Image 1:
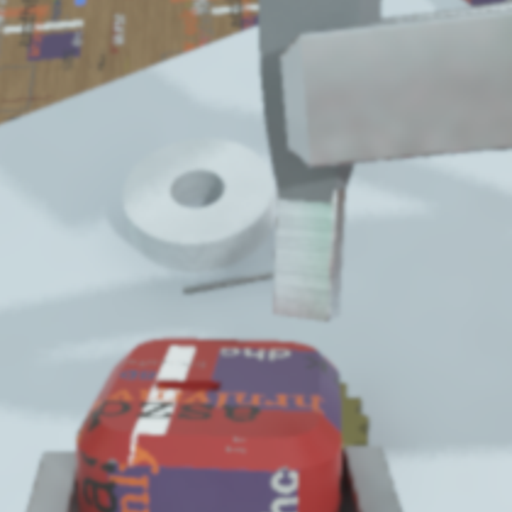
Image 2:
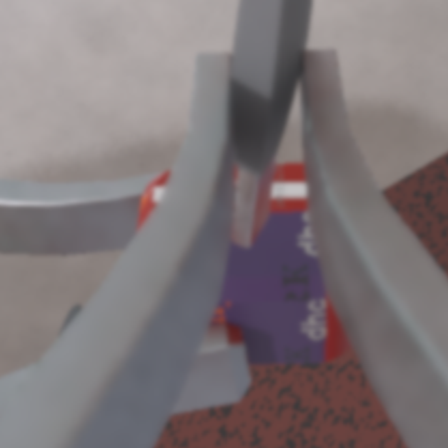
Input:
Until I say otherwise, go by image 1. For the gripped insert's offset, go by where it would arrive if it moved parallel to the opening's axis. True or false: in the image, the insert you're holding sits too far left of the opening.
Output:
False
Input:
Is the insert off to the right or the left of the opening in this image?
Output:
The right
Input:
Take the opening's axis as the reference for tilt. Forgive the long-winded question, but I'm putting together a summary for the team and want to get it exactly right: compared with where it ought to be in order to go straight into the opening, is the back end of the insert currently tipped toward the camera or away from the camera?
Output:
Away
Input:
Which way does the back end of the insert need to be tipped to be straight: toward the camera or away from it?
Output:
The back end needs to be tipped toward the camera.
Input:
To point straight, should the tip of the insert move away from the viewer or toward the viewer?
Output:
away
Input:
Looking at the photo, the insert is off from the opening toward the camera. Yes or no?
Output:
No
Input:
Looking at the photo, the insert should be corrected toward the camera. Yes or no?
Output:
Yes
